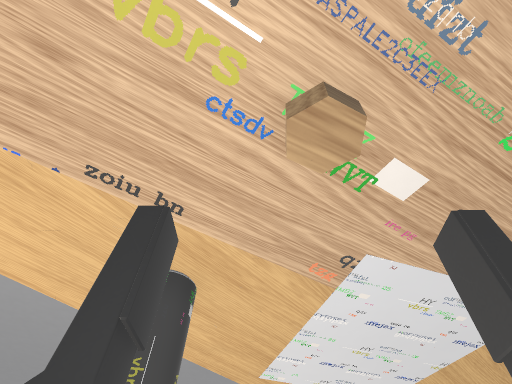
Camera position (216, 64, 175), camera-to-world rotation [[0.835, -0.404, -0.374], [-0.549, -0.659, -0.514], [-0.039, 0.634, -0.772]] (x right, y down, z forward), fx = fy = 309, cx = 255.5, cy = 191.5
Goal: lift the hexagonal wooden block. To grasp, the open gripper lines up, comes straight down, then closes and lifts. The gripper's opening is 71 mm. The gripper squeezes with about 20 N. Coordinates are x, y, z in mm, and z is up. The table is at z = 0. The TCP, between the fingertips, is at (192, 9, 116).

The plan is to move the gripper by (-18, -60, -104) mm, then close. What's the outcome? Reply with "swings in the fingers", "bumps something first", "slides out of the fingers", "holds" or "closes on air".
closes on air
